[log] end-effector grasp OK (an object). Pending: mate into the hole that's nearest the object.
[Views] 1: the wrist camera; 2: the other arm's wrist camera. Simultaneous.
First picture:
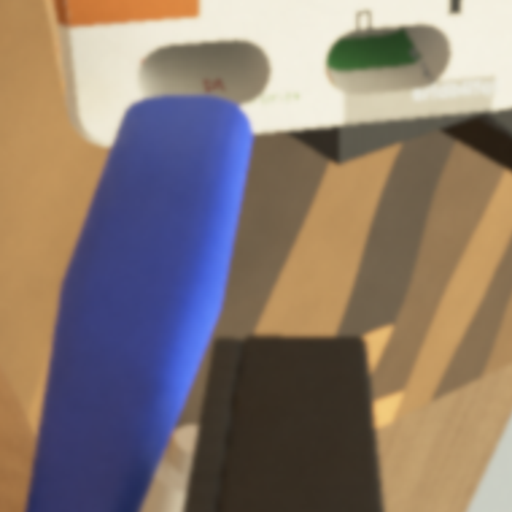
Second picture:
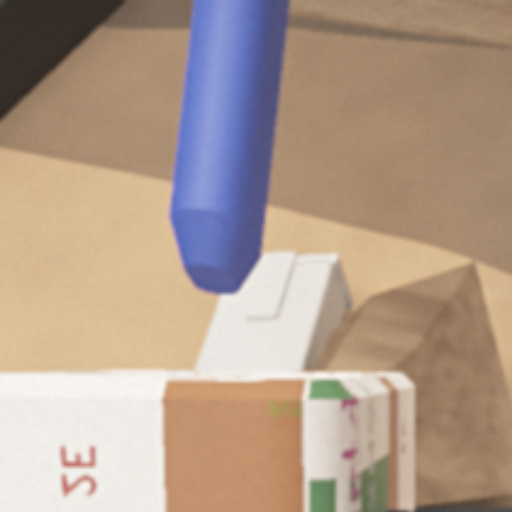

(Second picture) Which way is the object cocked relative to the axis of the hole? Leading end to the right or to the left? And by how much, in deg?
8° left

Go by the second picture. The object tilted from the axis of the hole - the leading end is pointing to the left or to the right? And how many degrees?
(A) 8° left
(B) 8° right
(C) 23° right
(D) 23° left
A
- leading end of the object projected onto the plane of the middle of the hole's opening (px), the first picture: [179, 78]
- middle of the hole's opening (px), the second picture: [206, 371]

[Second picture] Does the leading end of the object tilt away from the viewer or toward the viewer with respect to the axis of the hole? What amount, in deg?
14° toward

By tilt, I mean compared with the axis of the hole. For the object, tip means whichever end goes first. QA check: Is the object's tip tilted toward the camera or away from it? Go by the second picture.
The tip is tilted 14° toward the camera.
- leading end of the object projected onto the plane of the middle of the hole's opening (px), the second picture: [213, 371]

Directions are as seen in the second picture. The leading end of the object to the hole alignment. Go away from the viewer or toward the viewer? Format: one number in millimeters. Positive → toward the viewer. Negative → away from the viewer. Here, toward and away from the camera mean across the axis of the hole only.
2.8

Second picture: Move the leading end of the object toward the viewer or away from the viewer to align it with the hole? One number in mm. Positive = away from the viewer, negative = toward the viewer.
-2.8
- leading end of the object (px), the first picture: [191, 113]
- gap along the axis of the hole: 8.2 mm

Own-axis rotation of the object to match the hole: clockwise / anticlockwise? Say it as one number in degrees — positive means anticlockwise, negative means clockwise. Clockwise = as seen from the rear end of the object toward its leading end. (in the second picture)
-1
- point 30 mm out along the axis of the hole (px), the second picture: [198, 17]

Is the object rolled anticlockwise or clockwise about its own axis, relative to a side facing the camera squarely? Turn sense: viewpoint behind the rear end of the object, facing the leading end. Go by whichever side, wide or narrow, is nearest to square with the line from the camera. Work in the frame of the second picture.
clockwise
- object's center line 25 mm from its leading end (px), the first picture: [160, 225]
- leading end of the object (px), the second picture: [211, 280]
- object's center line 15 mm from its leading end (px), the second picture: [230, 122]
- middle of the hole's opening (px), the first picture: [205, 75]

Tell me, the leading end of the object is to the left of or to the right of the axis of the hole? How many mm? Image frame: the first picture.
2.8 mm left

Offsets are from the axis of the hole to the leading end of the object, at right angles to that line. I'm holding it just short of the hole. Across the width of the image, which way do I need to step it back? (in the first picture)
To the right.
